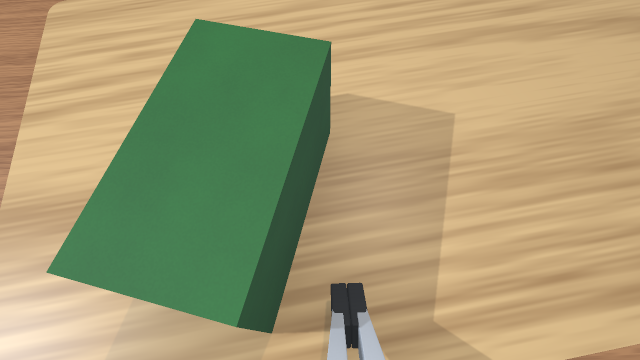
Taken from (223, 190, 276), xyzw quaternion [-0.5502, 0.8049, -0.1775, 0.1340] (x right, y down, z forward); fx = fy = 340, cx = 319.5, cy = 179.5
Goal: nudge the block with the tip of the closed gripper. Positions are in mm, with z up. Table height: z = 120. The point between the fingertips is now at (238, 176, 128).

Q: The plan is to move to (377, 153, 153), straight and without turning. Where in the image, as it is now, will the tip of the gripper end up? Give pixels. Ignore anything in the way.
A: (286, 11)

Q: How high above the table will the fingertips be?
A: 33 mm

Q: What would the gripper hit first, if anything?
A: The block
